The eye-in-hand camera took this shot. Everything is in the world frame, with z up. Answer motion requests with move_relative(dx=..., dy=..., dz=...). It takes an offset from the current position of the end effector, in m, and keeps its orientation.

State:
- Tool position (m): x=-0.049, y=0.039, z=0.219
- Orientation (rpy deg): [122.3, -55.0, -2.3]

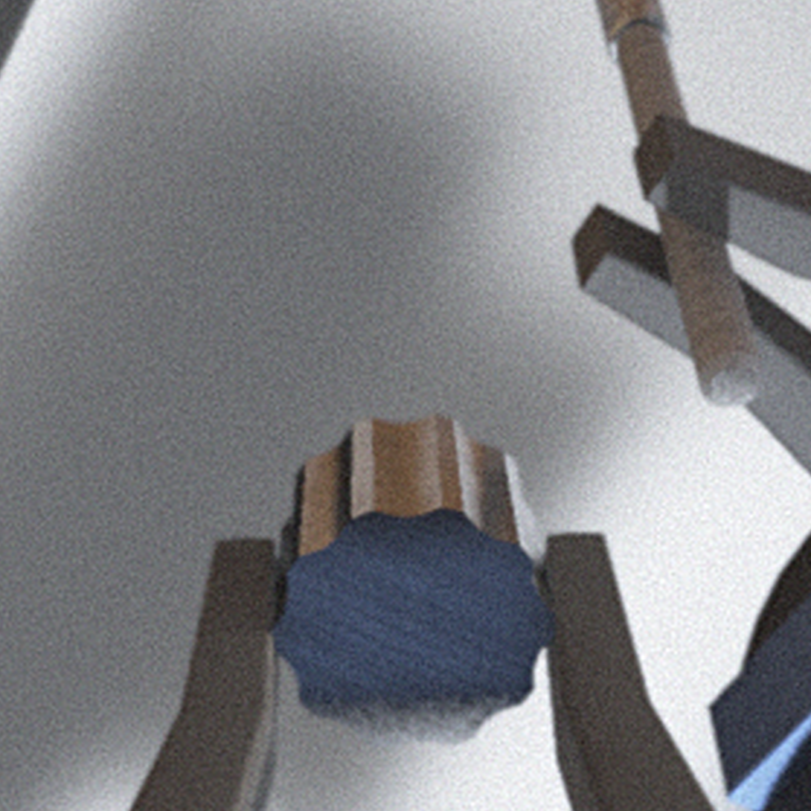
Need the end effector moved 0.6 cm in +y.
move_relative(dx=0.000, dy=0.006, dz=0.000)
